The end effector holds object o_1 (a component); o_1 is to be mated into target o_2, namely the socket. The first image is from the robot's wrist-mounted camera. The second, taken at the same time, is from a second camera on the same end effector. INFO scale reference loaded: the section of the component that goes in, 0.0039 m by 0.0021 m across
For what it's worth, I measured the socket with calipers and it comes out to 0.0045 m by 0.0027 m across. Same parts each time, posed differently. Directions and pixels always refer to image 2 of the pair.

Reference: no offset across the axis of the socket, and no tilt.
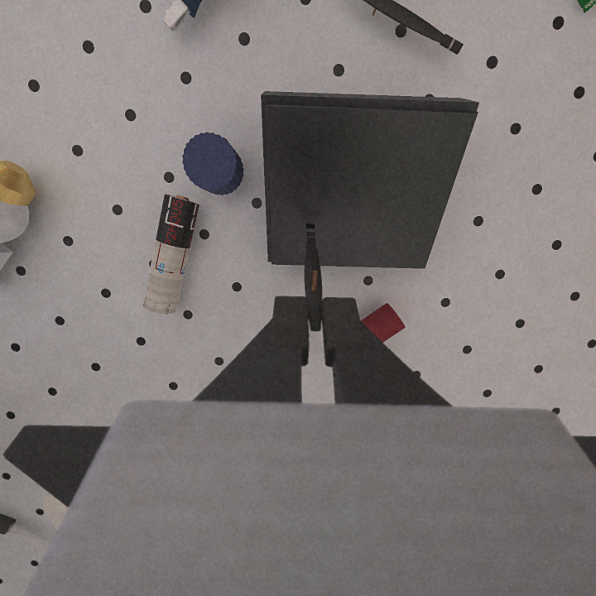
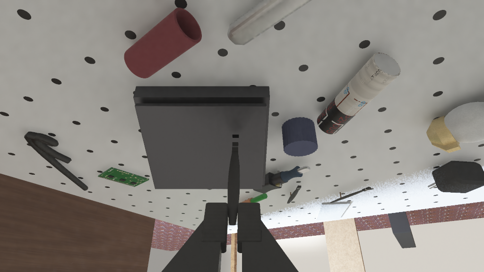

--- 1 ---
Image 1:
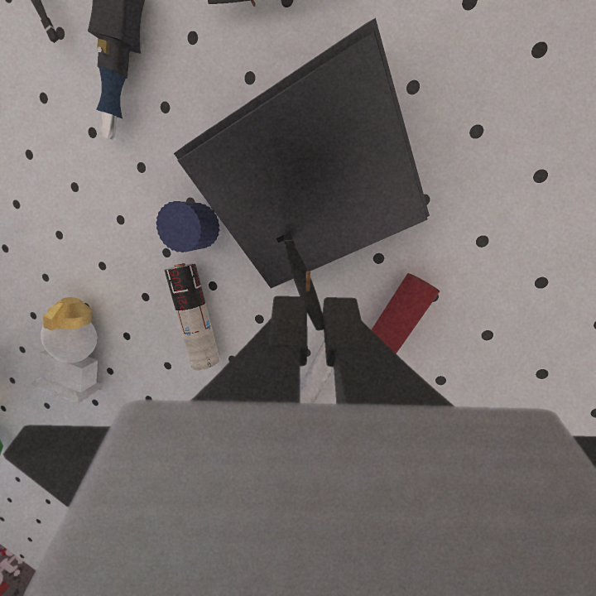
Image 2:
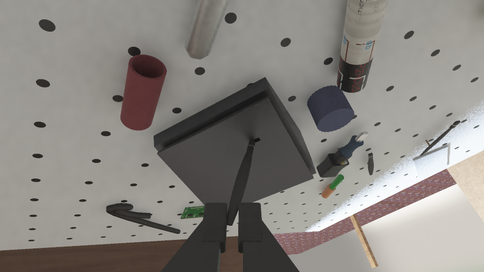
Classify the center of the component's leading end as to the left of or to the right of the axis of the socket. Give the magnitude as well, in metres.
left, 0.0029 m

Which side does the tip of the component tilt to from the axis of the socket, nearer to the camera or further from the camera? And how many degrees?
nearer, 1 degree
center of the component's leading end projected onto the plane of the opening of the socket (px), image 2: [252, 141]

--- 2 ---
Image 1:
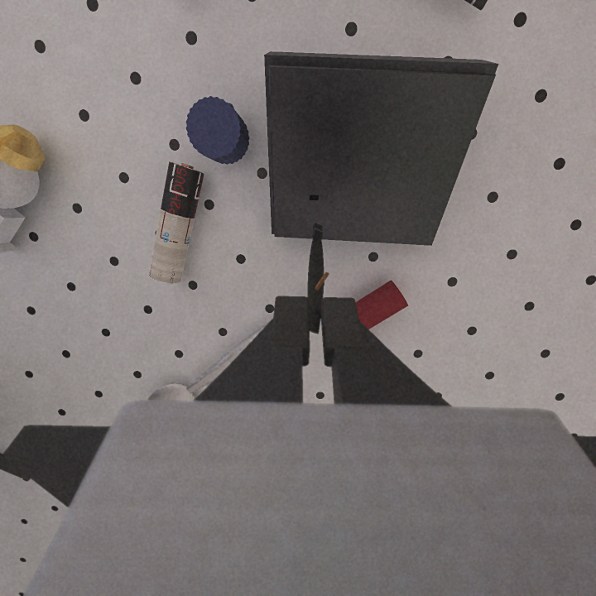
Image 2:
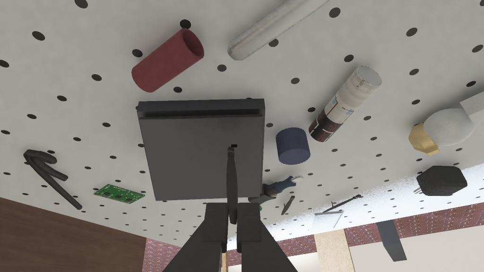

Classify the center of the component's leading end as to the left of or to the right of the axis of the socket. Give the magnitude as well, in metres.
left, 0.0025 m

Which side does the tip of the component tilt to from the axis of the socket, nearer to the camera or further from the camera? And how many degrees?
0 degrees
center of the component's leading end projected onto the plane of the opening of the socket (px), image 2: [230, 137]

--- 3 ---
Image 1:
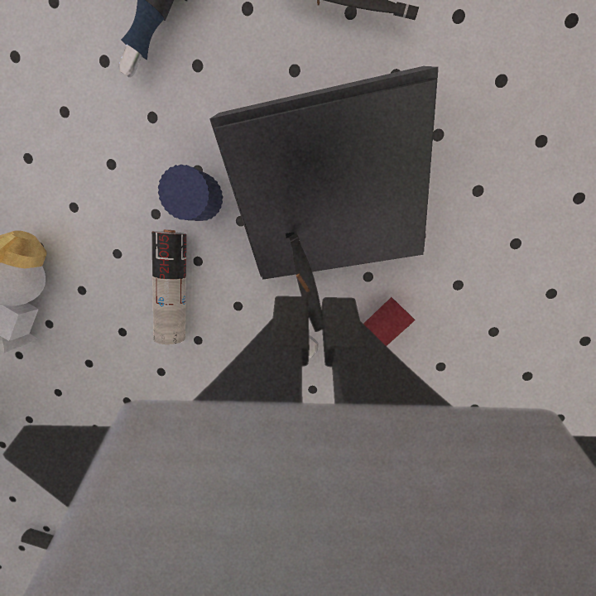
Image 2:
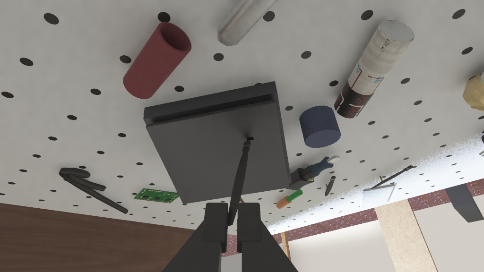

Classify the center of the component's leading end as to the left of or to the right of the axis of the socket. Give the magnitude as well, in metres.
left, 0.0018 m

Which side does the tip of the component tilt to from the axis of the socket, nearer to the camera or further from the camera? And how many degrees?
nearer, 1 degree
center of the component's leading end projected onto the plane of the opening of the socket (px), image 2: [247, 139]

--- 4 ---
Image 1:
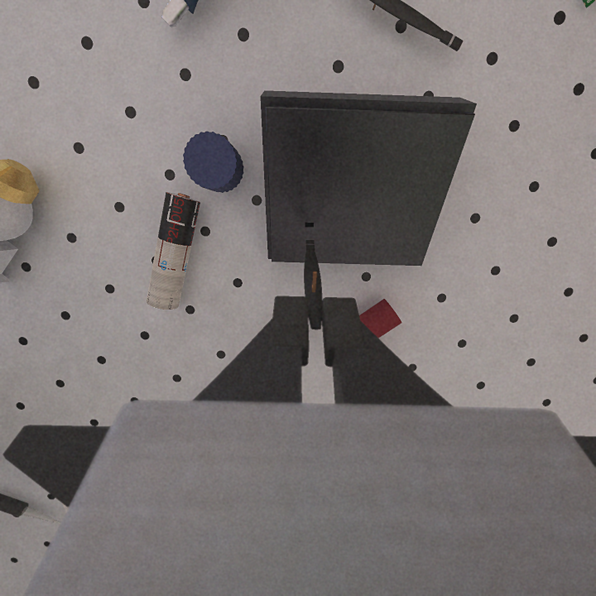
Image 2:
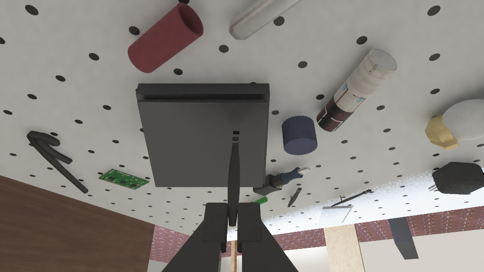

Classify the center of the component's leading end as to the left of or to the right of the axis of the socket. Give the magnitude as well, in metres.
left, 0.0002 m

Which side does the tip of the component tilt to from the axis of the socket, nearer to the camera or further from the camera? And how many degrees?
nearer, 7 degrees
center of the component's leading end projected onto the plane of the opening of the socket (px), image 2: [236, 129]
